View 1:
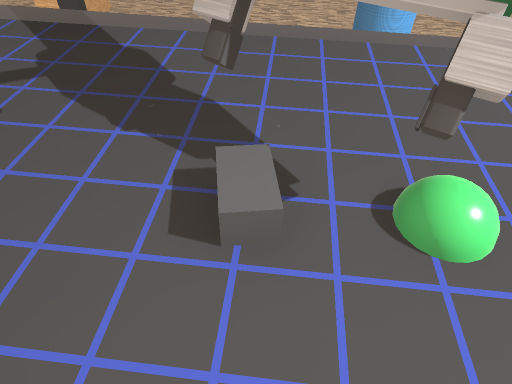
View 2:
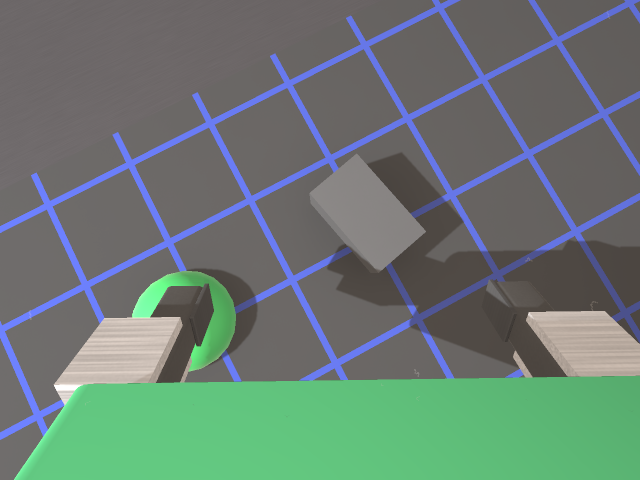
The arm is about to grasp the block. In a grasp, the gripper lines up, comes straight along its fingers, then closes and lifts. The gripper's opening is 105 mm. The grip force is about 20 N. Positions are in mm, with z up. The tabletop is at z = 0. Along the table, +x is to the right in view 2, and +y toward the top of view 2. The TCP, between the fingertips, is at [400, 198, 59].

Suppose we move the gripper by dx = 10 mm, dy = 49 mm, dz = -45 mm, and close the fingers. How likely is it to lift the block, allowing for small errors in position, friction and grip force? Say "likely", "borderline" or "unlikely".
likely
